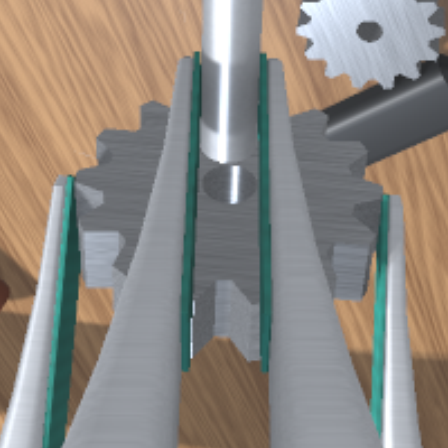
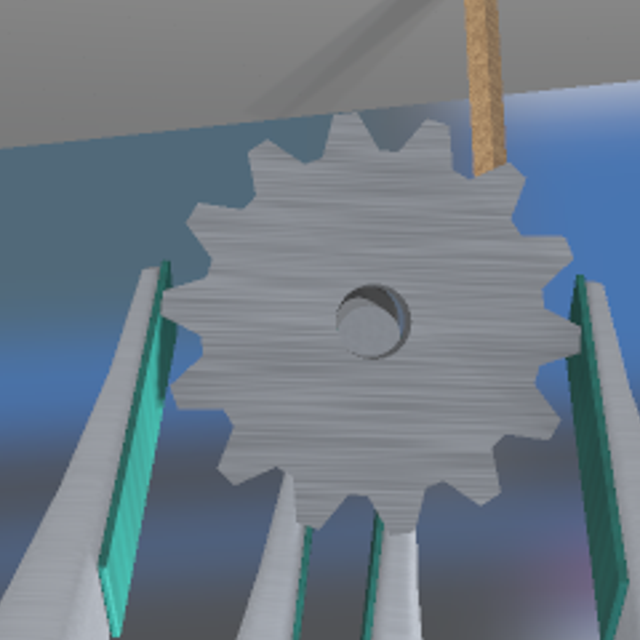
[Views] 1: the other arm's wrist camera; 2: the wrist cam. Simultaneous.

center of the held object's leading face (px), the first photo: (229, 183)
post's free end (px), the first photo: (228, 144)
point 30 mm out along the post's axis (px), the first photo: (223, 297)
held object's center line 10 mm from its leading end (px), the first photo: (227, 233)
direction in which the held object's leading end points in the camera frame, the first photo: [0.05, -0.83, -0.55]
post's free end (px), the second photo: (368, 337)
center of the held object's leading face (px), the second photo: (369, 321)
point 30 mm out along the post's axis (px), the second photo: (377, 352)
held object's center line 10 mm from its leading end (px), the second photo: (373, 321)
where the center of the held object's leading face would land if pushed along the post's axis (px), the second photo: (367, 318)
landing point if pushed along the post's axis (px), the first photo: (231, 134)
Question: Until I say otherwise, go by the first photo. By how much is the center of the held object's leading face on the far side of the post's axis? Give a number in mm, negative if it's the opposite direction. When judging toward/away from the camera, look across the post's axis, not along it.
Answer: 2
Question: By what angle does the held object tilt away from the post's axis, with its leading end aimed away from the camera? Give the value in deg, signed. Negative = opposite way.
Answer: -1.9
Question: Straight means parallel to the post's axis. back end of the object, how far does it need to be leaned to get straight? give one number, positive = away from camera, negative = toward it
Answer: -1.9°
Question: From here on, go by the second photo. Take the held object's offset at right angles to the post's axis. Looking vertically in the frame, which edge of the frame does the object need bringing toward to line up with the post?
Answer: The bottom edge
